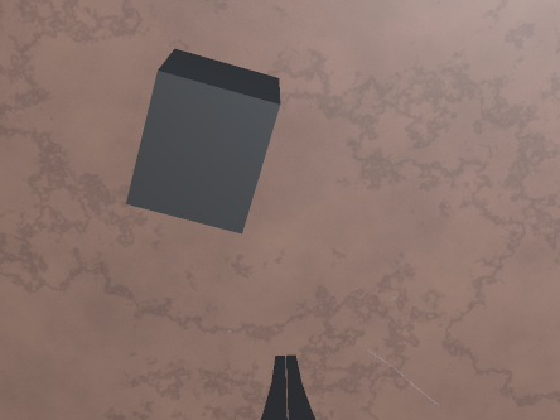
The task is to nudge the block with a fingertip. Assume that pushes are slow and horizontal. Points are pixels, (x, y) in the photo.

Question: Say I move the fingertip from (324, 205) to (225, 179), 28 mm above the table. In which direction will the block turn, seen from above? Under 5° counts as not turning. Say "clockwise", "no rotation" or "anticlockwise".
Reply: clockwise
